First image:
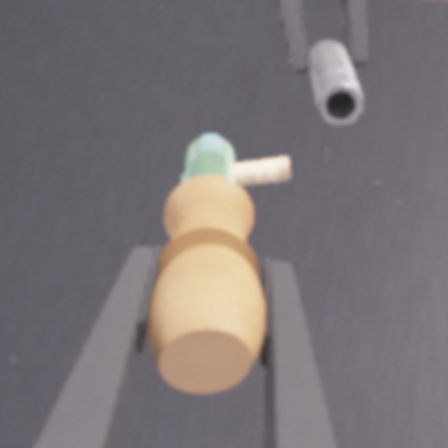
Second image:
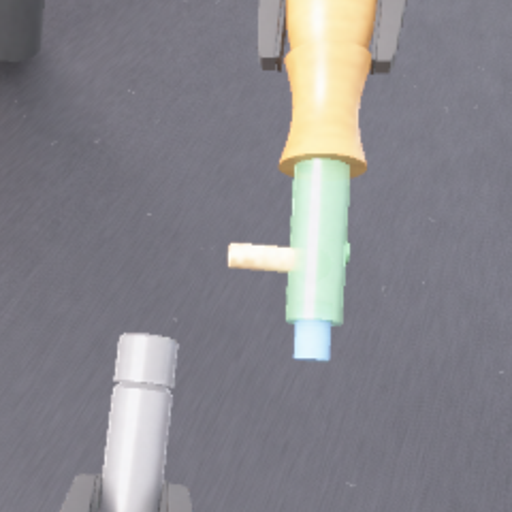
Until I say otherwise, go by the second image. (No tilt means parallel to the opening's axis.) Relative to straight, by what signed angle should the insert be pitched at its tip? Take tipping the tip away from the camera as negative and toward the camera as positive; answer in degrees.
+3°
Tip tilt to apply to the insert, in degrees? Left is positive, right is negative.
+2°
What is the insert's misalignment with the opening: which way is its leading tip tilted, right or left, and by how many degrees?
Right, 2 degrees
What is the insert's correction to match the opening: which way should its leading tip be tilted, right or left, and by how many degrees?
Left, 2 degrees
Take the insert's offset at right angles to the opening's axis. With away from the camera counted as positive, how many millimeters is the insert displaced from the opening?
7.6 mm
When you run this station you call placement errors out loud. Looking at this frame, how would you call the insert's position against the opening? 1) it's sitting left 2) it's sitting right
2
